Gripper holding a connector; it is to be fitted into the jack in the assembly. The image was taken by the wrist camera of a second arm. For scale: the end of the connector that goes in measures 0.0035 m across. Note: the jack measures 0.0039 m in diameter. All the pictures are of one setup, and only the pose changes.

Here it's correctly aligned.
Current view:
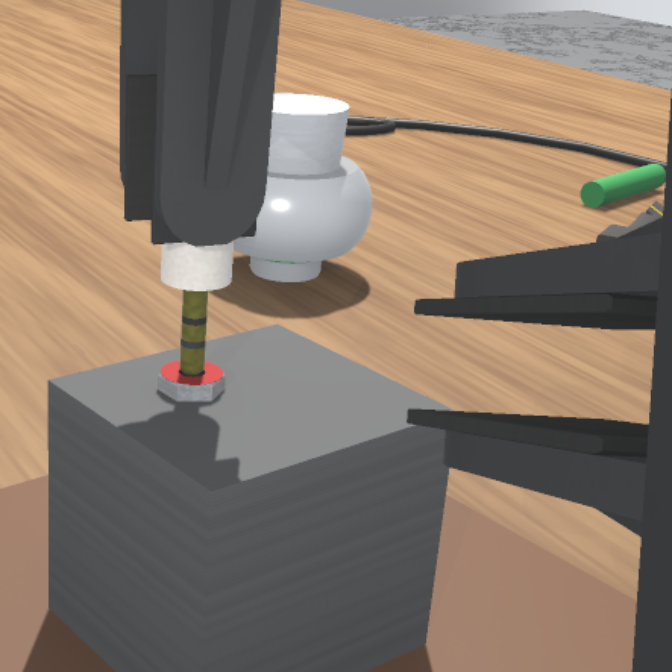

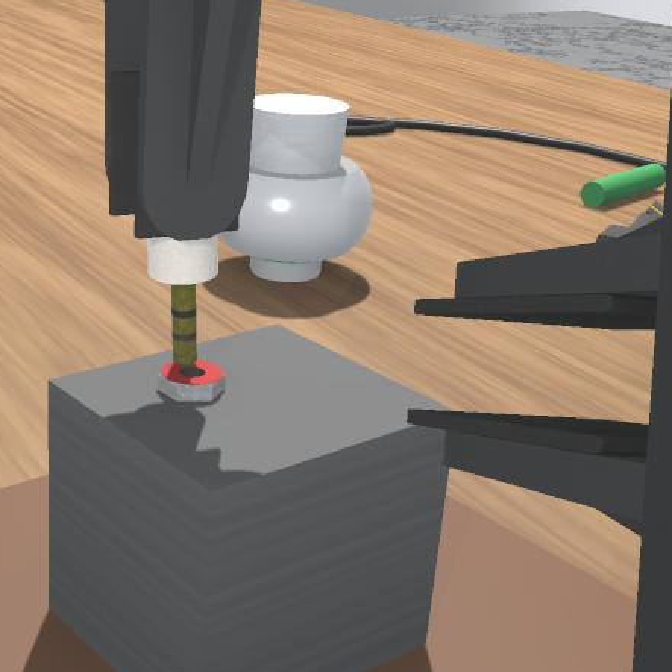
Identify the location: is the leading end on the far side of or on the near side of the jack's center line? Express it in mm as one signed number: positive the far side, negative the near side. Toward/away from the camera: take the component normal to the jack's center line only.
2.8
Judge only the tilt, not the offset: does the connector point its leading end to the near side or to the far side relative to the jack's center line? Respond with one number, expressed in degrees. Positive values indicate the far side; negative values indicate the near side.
1
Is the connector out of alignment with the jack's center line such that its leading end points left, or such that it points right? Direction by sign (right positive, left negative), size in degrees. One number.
3
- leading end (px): (184, 362)
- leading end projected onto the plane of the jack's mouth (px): (184, 364)

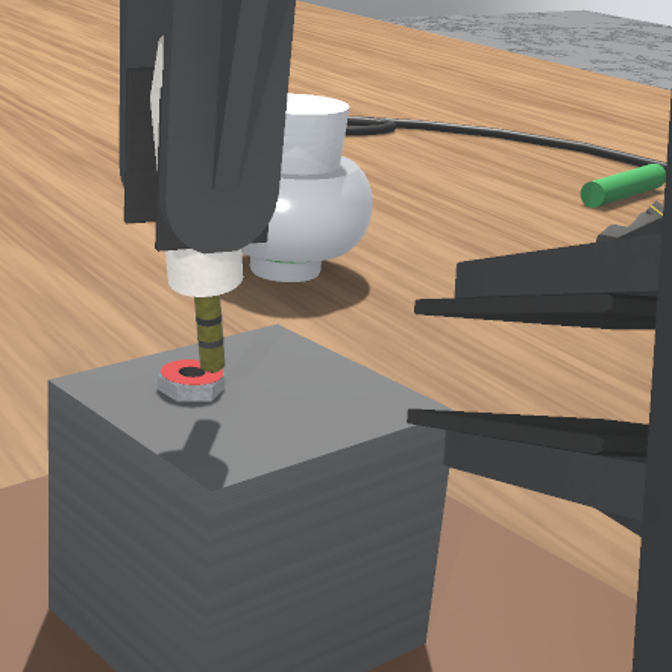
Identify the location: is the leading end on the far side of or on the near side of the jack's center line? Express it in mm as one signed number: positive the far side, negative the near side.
-6.4
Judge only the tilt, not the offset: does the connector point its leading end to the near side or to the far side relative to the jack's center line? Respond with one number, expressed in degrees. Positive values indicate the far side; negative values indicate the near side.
9
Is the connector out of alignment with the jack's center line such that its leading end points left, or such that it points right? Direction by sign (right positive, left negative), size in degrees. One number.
6
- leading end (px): (212, 368)
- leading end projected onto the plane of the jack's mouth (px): (211, 391)

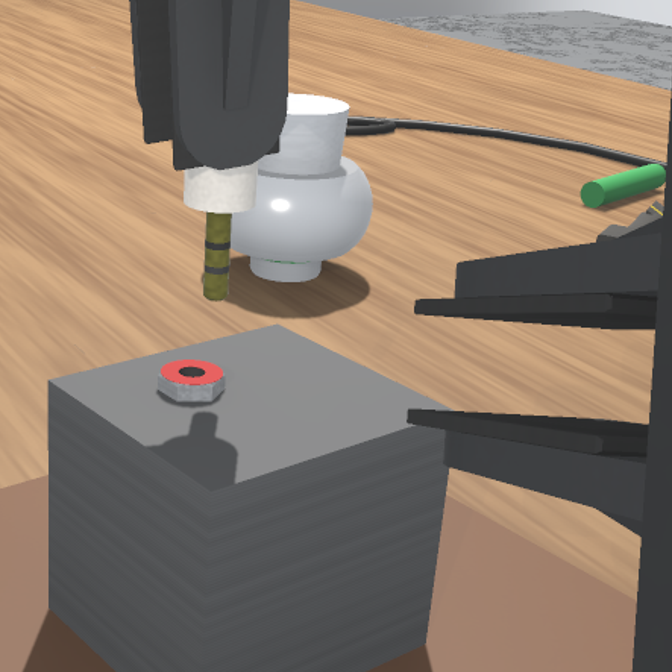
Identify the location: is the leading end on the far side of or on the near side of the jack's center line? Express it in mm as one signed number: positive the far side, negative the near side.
1.3
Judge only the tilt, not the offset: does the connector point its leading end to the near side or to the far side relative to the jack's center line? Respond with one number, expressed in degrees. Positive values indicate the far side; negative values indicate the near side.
1
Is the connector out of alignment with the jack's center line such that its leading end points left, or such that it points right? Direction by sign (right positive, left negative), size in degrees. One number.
0
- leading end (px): (215, 298)
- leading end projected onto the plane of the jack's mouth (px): (211, 369)

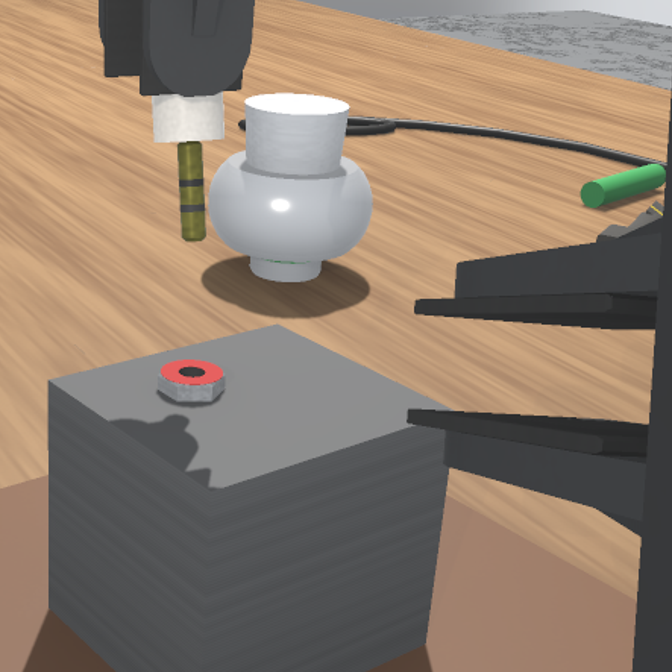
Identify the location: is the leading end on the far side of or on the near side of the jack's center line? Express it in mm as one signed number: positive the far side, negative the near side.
4.9
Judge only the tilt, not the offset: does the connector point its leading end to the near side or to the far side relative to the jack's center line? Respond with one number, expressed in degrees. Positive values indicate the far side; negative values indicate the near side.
-12
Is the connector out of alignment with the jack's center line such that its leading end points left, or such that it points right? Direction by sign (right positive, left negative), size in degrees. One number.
5
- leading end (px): (194, 240)
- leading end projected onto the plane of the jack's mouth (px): (189, 358)

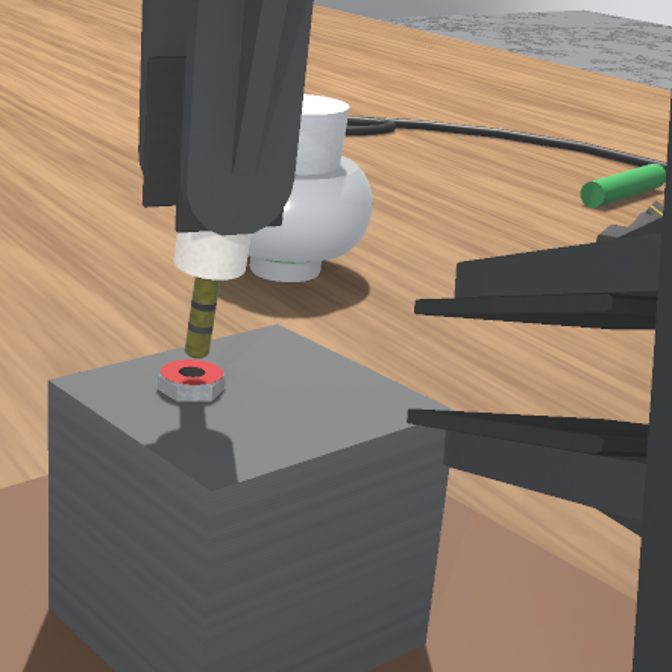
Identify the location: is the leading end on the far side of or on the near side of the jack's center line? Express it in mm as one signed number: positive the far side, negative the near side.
-1.3
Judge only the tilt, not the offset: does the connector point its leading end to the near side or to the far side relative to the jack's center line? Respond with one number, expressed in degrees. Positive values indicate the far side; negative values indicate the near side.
5
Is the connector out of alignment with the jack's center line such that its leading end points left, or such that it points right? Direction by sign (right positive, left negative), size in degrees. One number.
-5
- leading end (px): (196, 354)
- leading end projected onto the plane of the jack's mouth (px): (195, 376)

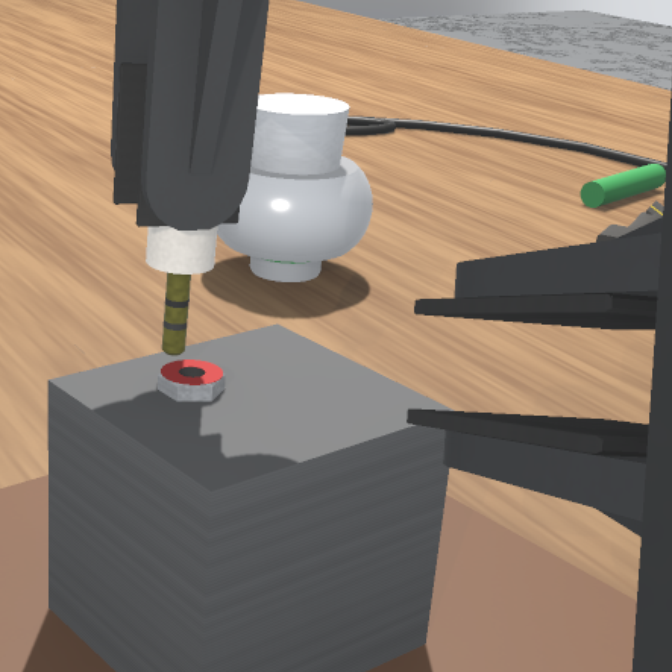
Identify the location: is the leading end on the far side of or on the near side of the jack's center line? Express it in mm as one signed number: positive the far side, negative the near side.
6.6
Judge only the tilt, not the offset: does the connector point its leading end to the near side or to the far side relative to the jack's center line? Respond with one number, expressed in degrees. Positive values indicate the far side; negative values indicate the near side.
0
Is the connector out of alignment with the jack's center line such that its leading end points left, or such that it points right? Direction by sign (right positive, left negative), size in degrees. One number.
-2
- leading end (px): (173, 352)
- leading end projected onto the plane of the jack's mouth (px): (173, 353)
